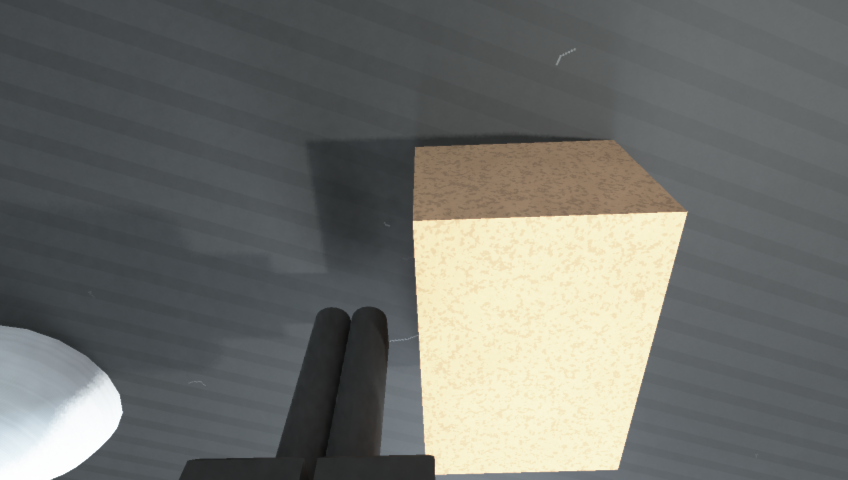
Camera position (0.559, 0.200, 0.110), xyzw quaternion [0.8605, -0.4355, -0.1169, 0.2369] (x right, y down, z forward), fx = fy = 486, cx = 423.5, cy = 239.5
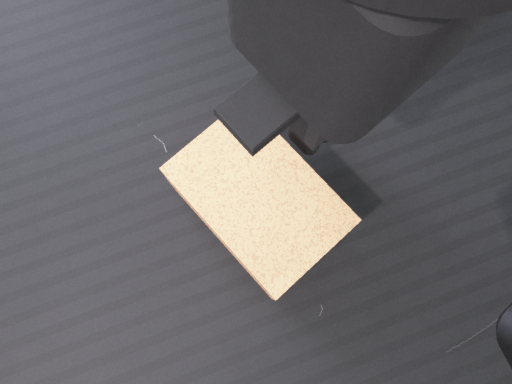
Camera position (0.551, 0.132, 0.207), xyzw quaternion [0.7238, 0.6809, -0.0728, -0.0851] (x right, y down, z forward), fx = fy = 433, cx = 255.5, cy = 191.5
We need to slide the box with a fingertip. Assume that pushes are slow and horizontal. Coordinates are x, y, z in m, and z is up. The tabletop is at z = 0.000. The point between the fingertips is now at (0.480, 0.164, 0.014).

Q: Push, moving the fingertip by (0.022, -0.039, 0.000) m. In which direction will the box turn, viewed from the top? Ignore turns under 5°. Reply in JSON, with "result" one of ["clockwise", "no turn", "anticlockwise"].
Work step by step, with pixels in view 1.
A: The push goes from (353, 332) to (523, 349).
In view 1, it goes mostly right.
The center of mass is at (518, 311). Projected to the push's height, it's at (515, 300).
The push's line passes below the center of mass.
Pushing right, below the center of mass, turns it counterclockwise.
Answer: {"result": "anticlockwise"}
